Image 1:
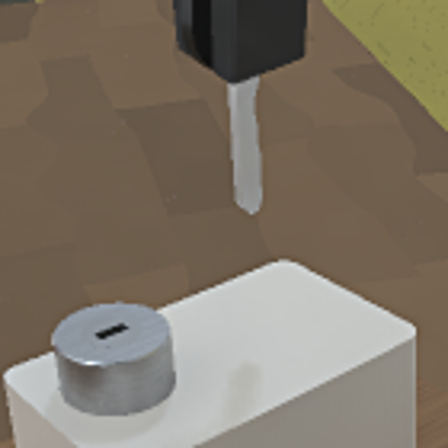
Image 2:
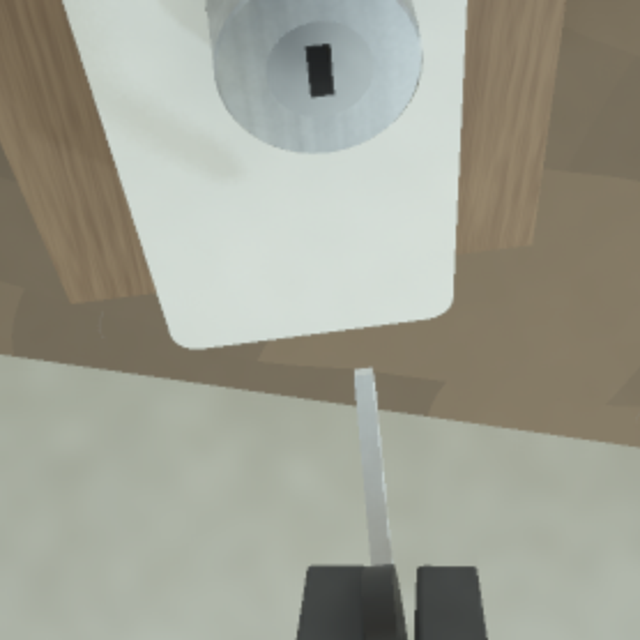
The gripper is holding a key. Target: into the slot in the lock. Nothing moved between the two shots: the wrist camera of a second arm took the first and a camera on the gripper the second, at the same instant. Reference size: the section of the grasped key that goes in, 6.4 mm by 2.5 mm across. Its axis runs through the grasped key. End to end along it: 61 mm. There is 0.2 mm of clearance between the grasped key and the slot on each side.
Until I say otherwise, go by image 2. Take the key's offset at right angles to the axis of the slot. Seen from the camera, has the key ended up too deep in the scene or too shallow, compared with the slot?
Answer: Too deep

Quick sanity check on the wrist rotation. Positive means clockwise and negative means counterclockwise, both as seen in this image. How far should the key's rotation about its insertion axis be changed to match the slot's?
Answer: 4°

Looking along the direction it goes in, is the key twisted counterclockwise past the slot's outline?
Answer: Yes.

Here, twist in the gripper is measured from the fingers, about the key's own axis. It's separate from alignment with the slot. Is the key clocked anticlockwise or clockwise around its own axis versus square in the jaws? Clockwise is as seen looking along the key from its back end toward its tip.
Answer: anticlockwise

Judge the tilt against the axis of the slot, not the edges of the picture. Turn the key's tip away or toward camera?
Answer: toward

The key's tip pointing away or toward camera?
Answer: away

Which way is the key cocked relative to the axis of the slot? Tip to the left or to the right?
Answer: right

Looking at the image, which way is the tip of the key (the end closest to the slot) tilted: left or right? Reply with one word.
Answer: right
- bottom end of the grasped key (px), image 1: [251, 210]
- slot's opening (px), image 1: [111, 331]
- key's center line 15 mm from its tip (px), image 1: [247, 148]
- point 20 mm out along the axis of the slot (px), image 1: [101, 244]
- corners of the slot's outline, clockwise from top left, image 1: [93, 334], [121, 323], [129, 329], [101, 340]
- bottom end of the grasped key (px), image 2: [364, 372]
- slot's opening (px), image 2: [320, 71]
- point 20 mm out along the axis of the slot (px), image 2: [343, 197]
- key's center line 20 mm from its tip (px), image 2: [375, 491]
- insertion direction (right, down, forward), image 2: [-0.16, -0.88, 0.46]
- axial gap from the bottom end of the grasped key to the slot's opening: 14.4 mm
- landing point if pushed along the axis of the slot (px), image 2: [350, 294]
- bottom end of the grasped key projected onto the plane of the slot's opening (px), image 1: [254, 269]

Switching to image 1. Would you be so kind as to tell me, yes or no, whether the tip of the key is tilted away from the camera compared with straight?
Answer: Yes

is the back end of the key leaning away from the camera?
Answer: no
